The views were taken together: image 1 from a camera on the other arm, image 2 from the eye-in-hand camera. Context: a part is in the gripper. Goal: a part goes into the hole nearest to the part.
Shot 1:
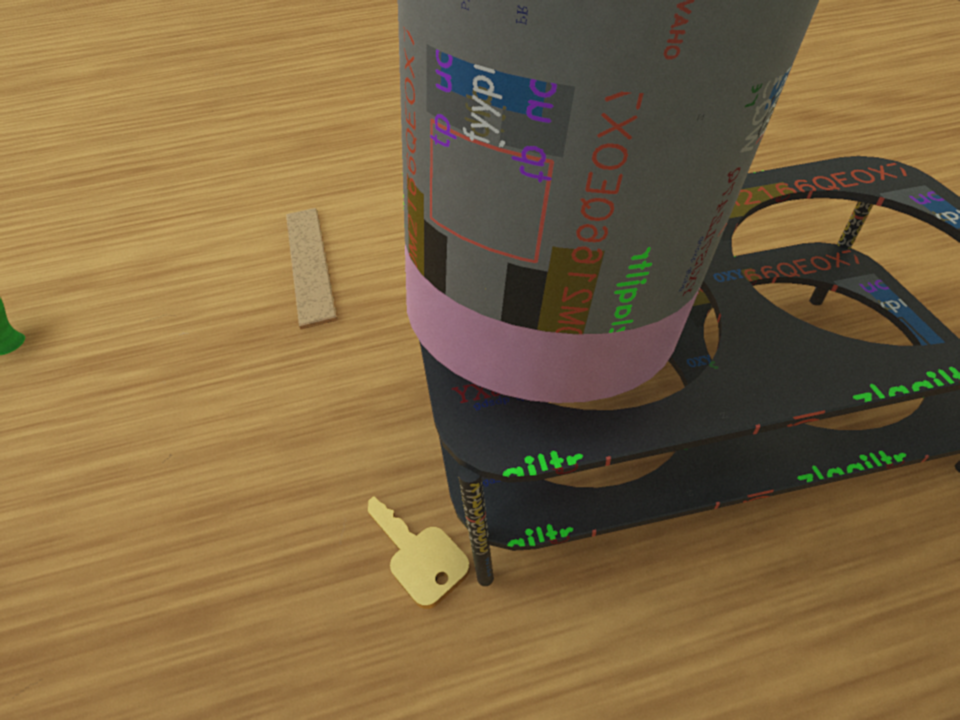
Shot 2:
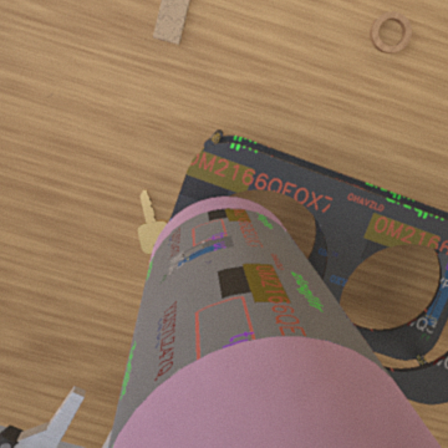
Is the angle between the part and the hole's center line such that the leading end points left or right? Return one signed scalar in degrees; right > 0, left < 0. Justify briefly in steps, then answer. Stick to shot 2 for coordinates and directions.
Leading end at (223, 265)
50 mm back along its center line: (236, 325)
If it were straight, that would be at (213, 326)
The difference has a component of 22.4 px right
At about 2.99 px/mm, that's 22.4 / 2.99 = 7.5 mm
Its rear end leans asin(7.5 / 50) = 9° that way, so its leading end points left
=> -9
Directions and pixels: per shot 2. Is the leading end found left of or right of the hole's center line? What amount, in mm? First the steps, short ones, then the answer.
Leading end at (223, 265), hole at (258, 257)
Gap along the axis ≈ 8.9 mm
Pushed straight in, it lands at (224, 257)
Its miss has a component of 33.3 px left
Scale that way ≈ 2.11 px/mm
Offset = 33.3 / 2.11 = 15.8 mm
=> left, 15.8 mm
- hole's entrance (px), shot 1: (589, 308)
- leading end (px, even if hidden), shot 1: (540, 308)
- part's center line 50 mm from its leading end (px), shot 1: (578, 95)
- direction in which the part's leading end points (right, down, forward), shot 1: [-0.07, 0.71, 0.70]
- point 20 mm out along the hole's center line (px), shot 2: (258, 275)
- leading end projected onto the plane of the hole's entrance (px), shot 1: (540, 333)
